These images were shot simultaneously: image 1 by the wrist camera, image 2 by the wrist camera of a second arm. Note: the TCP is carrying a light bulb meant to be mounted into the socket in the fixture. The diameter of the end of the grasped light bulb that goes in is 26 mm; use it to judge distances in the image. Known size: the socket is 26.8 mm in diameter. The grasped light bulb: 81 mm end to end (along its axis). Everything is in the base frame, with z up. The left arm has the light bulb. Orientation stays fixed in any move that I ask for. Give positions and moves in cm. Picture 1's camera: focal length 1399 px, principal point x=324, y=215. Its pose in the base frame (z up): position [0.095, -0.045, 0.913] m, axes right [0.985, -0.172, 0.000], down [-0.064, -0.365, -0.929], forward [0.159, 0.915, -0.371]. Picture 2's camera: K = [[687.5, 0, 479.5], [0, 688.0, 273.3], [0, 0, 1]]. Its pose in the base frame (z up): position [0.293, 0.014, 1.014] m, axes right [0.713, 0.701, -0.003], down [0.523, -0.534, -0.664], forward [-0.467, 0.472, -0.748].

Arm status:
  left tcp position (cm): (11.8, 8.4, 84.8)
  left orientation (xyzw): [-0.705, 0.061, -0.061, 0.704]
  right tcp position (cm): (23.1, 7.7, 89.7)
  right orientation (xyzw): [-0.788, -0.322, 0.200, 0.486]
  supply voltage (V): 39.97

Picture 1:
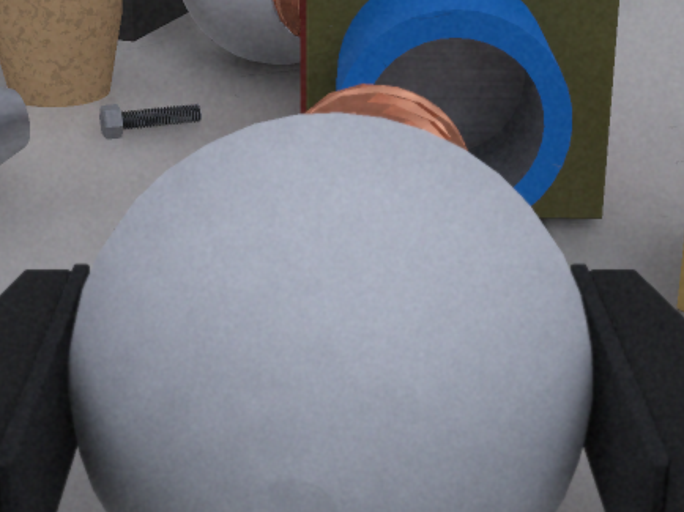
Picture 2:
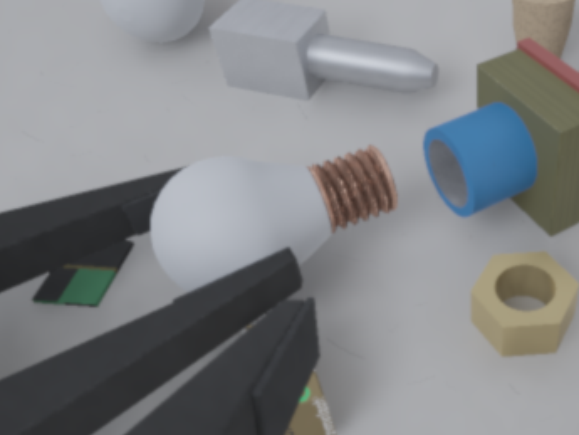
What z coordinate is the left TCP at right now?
84.8 cm

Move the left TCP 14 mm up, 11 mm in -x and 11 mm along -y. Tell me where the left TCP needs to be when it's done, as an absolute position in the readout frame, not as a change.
(10.7, 7.3, 86.2)

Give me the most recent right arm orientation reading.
[-0.788, -0.322, 0.200, 0.486]
